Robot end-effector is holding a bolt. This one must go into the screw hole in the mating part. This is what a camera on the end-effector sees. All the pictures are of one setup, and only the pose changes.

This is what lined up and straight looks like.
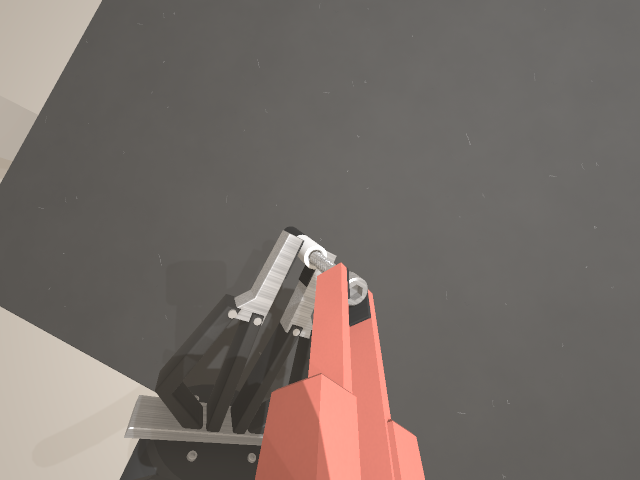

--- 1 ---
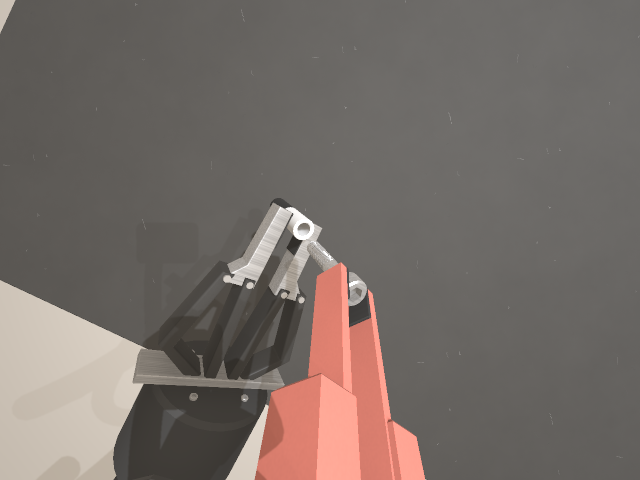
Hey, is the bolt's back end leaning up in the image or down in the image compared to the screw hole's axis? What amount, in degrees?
down, 2 degrees

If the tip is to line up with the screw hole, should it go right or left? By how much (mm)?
right, 2.8 mm

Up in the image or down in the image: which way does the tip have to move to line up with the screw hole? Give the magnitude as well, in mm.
up, 2.4 mm

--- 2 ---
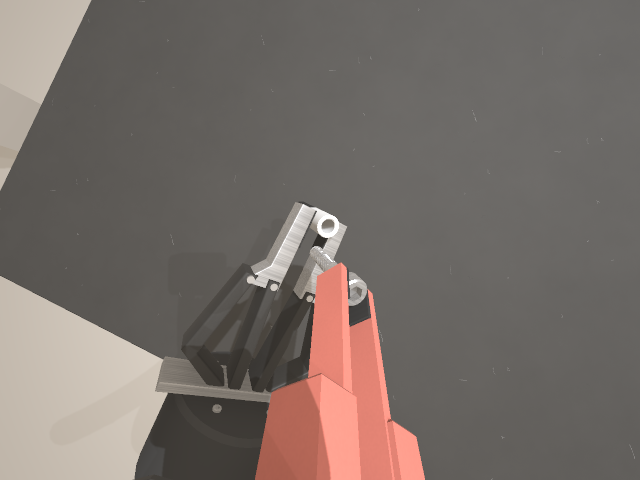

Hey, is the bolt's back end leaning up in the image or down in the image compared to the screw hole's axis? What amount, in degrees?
down, 3 degrees

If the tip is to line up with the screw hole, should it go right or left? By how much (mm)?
right, 11.3 mm

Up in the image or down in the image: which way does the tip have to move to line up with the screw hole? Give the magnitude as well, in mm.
up, 11.8 mm

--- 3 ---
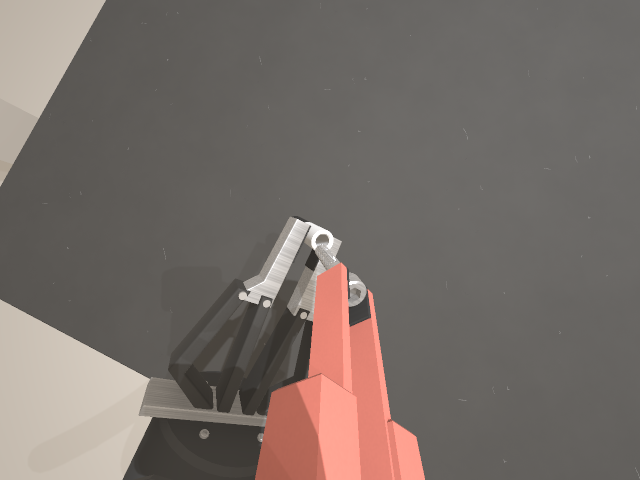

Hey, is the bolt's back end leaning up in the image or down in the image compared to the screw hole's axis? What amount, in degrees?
down, 7 degrees

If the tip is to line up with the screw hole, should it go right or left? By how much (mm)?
right, 3.3 mm

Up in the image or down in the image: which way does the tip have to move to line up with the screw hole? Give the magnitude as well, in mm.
up, 3.2 mm

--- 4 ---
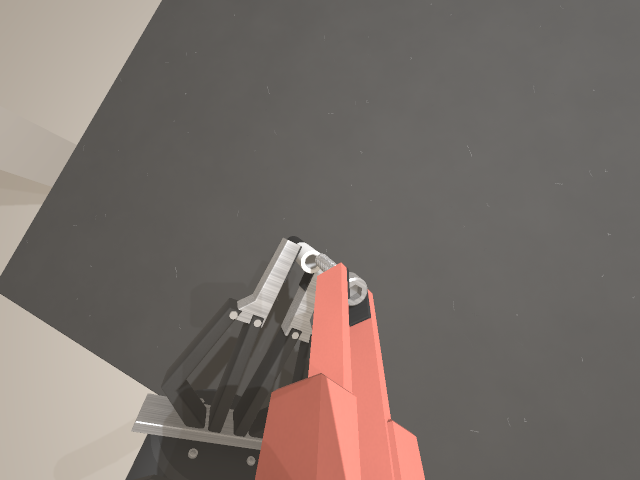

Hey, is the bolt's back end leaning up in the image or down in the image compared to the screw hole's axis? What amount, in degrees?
down, 2 degrees

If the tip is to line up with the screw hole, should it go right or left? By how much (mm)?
left, 3.1 mm

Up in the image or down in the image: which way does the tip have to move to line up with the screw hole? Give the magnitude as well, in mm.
down, 3.2 mm
